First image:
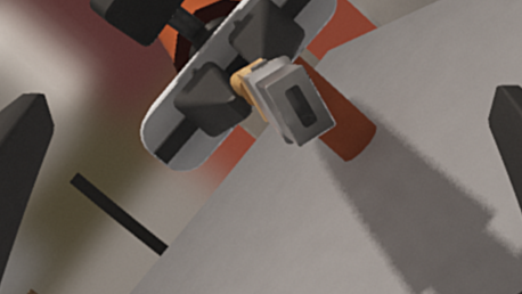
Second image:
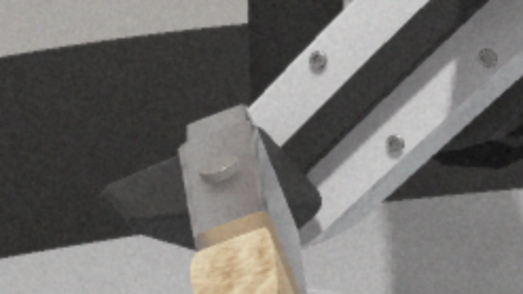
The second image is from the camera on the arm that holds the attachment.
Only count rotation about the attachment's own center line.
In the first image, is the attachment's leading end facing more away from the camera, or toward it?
Toward

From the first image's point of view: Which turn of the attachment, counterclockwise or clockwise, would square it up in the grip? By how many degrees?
18° counterclockwise

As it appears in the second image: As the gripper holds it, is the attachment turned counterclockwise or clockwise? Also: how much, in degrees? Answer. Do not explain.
18° counterclockwise
